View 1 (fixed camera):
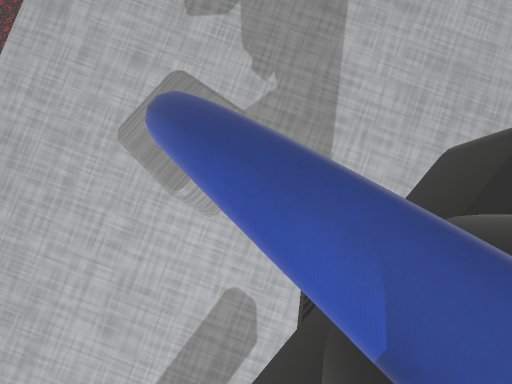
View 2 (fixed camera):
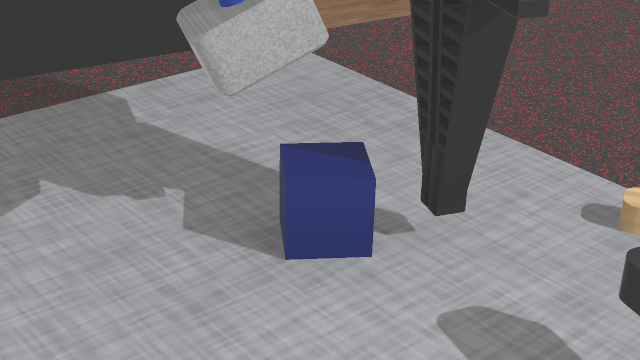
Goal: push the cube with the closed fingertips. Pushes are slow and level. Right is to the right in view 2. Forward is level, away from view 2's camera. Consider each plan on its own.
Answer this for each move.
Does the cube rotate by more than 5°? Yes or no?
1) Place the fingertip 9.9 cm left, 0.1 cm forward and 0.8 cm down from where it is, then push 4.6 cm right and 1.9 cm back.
Yes
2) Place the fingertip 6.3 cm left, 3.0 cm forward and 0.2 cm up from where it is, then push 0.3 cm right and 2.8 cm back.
Yes
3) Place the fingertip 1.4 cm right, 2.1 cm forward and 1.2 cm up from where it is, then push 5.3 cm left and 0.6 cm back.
Yes
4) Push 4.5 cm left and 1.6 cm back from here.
Yes
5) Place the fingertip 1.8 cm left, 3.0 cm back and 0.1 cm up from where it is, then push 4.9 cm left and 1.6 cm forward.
Yes
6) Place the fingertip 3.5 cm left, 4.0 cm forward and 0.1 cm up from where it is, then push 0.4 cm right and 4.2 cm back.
Yes
